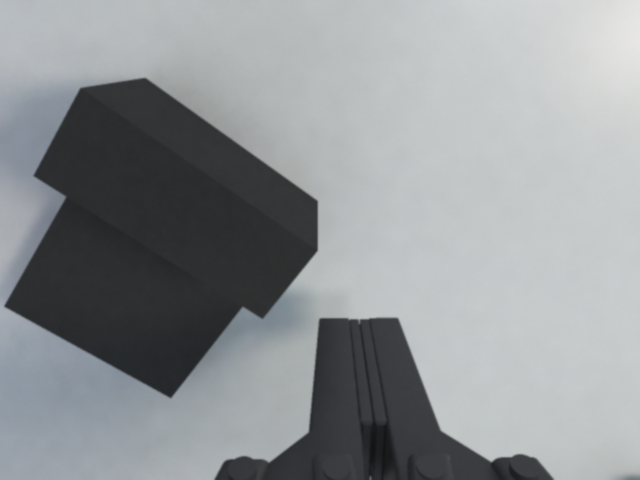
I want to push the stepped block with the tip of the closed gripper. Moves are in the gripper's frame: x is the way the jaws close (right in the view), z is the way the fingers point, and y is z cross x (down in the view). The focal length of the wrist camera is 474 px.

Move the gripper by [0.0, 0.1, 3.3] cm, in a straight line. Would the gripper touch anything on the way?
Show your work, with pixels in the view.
Path of the gripper's tip: [358, 343] to [350, 285]
Height above the table: 2.9 cm to -0.5 cm
After 2.9 cm, a finger hits the table at [352, 312].
Answer: Yes
